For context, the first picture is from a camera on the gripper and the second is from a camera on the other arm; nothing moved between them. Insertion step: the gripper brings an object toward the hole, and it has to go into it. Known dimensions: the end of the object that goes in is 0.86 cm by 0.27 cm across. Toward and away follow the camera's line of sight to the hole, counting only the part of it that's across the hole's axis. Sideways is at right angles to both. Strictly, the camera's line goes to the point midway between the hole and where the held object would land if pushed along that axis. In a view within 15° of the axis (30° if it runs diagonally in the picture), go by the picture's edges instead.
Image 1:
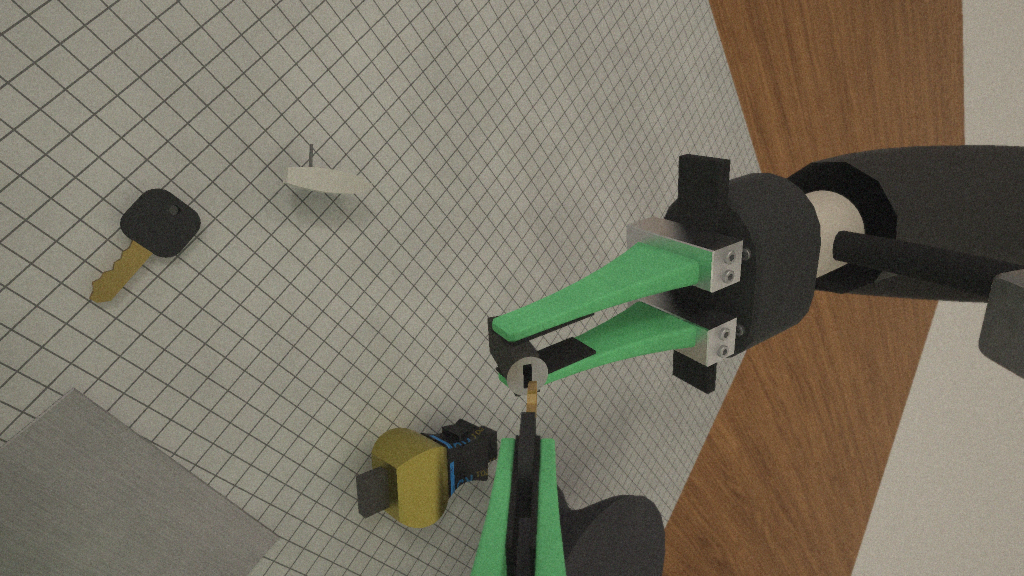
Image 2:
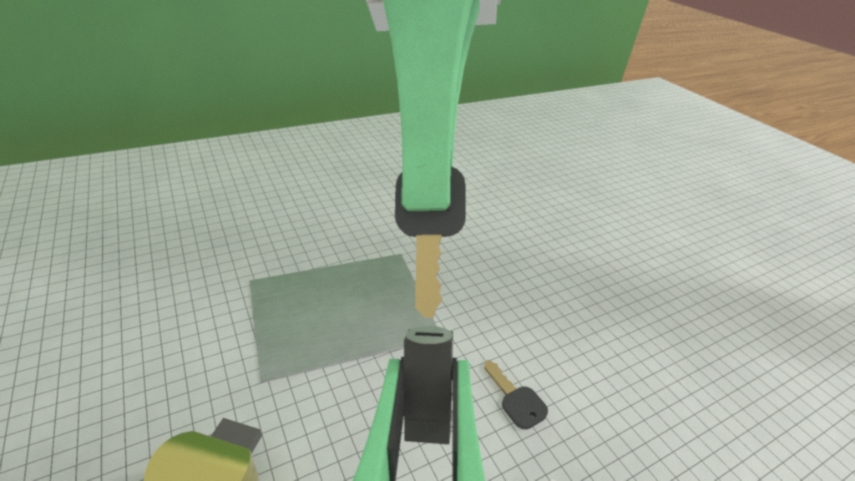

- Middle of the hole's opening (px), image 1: (527, 376)
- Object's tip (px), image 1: (533, 384)
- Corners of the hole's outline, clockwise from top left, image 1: (522, 365), (531, 363), (532, 386), (523, 388)
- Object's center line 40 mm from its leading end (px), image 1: (527, 471)
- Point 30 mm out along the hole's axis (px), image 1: (560, 426)
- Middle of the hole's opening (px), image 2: (429, 334)
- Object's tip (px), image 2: (429, 317)
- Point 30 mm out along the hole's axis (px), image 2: (430, 240)
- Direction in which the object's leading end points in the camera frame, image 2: [-0.01, 0.99, -0.17]
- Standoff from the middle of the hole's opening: 6 mm
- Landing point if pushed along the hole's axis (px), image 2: (429, 334)
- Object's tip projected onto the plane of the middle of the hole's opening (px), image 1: (527, 376)
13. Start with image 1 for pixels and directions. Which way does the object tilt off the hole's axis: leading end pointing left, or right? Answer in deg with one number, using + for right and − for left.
19.8
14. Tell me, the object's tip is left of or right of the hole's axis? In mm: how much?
0 mm
